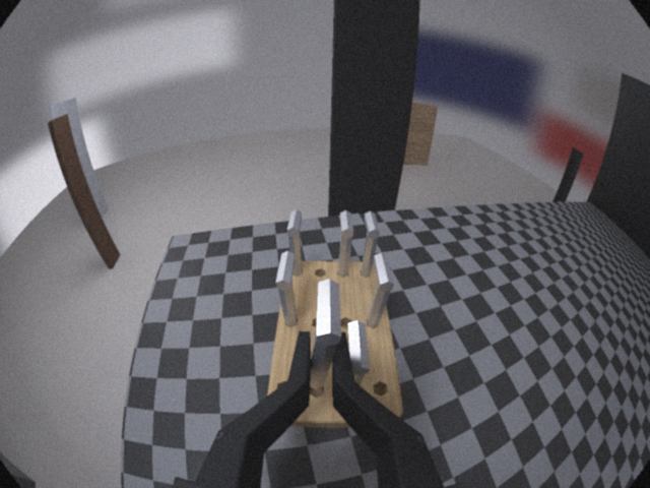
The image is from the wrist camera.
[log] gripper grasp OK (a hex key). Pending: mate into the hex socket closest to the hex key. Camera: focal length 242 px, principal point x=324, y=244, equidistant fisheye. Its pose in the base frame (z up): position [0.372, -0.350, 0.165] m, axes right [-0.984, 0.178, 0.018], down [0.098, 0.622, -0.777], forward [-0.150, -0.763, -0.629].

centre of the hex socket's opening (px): x=316, y=390
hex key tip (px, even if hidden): x=316, y=382
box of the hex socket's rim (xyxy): [308, 382, 323, 397]
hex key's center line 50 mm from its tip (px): x=326, y=334
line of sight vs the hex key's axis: 20.2°
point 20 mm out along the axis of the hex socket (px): x=315, y=379
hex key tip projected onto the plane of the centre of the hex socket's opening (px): x=316, y=391
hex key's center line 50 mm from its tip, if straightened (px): x=314, y=337

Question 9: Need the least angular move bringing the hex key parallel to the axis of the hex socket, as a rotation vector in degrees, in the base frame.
[-1, 5, 0]

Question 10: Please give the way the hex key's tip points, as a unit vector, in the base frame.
[0.09, 0.01, -1.00]

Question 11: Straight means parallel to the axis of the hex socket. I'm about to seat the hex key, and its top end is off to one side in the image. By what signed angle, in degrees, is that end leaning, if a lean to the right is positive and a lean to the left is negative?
5.0°

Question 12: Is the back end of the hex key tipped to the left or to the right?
right

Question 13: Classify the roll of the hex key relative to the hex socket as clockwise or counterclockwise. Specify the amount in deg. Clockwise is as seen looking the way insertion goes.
0.0°

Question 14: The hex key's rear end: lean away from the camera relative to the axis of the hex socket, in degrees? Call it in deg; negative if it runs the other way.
1.2
